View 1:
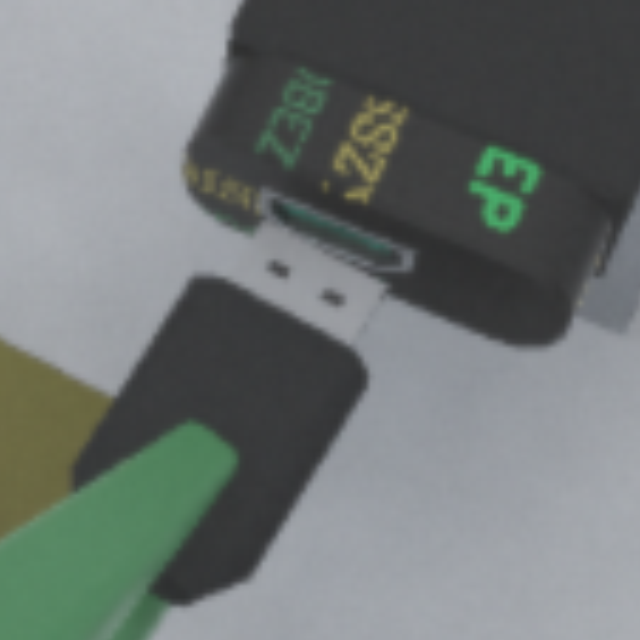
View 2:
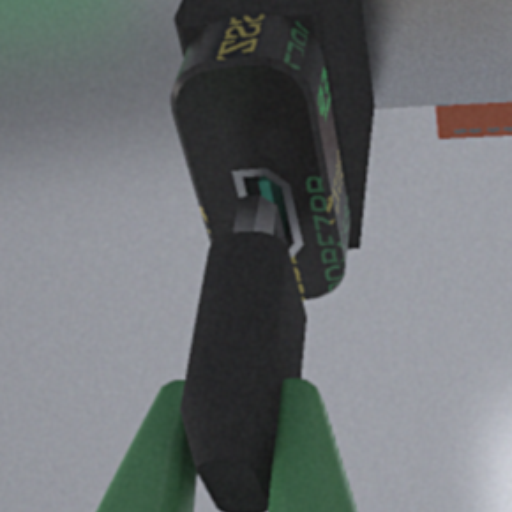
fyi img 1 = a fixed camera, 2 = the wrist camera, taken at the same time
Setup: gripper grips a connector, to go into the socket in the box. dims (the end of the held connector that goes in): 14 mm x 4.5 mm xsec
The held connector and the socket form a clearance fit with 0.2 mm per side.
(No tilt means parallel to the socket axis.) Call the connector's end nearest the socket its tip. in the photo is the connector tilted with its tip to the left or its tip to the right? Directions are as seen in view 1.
right
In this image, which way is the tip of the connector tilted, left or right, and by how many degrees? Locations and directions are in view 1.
Right, 5 degrees
